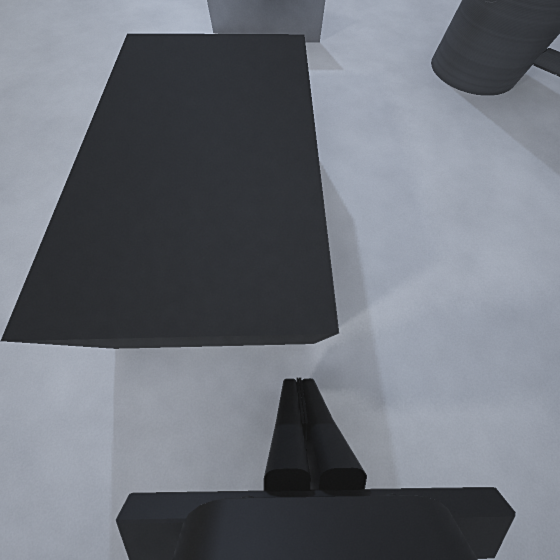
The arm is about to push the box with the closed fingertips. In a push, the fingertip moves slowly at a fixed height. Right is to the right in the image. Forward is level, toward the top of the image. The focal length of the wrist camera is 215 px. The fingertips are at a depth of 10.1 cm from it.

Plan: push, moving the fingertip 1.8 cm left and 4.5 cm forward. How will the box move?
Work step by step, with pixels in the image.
The push goes from (298, 391) to (262, 298).
In the image, it goes mostly up.
The center of mass is at (216, 181). Projected to the push's height, it's at (222, 198).
The push's line passes through the center of mass.
Pushing up, through the center of mass, slides it with almost no turn.
Answer: It slides along with almost no turn.

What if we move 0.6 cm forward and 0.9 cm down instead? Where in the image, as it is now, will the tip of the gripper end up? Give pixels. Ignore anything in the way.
(296, 376)

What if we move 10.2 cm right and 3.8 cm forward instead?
(485, 311)

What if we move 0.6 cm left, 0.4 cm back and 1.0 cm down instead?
(284, 397)

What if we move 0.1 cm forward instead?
(298, 389)
